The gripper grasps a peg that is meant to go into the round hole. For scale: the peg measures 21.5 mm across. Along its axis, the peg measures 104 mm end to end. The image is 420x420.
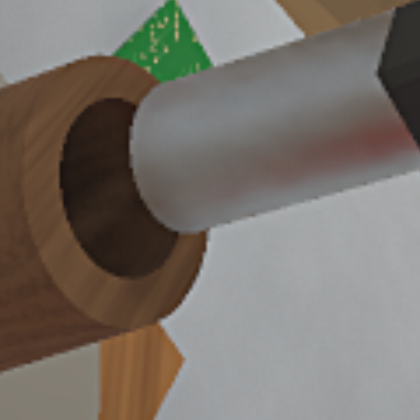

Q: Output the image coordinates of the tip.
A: (184, 155)
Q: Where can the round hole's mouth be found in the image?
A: (126, 185)
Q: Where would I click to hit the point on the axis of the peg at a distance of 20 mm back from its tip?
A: (304, 119)
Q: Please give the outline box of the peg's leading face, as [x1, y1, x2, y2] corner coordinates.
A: [130, 81, 232, 232]
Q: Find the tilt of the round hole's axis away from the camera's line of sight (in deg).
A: 53
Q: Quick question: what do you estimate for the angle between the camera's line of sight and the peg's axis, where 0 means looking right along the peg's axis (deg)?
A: 52
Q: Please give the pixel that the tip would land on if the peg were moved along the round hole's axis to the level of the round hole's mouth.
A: (128, 174)
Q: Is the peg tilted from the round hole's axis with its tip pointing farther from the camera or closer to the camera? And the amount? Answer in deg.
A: 4 deg farther
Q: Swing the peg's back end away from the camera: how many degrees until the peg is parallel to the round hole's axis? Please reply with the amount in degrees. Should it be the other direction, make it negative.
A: 4
